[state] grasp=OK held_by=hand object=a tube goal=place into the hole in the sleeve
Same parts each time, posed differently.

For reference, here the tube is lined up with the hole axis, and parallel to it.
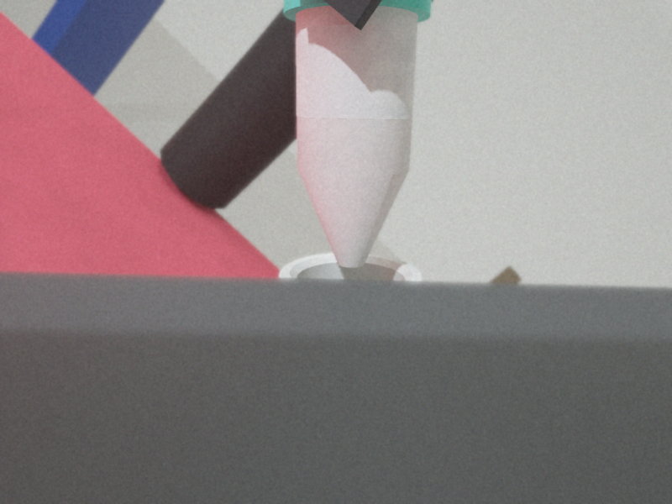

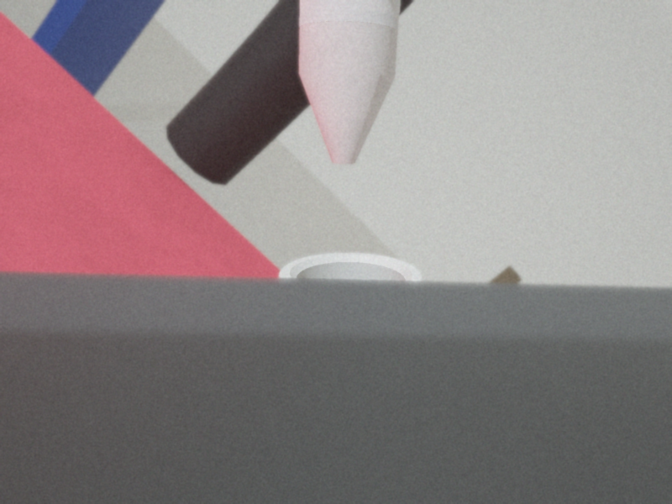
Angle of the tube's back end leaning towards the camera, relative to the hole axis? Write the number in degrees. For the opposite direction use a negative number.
-1.4

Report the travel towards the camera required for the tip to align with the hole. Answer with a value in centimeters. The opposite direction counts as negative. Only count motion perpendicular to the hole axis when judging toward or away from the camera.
2.47

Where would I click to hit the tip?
(343, 163)

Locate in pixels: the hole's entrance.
(350, 272)

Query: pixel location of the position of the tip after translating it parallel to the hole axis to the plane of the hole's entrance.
(342, 244)

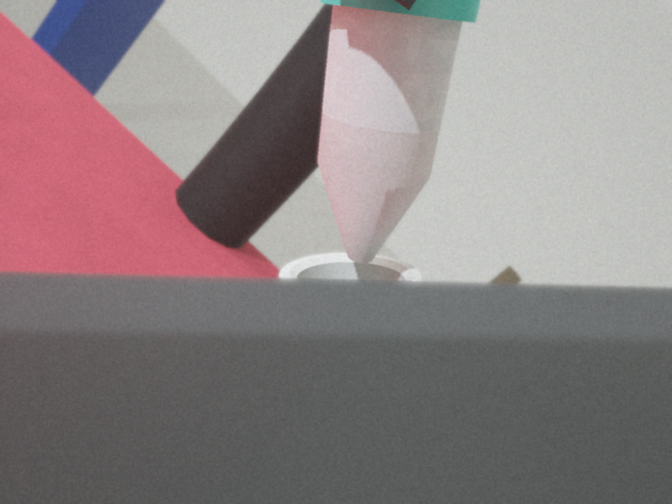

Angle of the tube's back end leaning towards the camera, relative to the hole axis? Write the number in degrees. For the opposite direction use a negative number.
10.2

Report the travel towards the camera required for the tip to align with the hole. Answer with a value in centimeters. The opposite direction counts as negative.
0.27

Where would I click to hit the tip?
(360, 256)

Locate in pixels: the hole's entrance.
(350, 272)

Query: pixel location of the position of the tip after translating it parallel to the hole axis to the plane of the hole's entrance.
(360, 268)
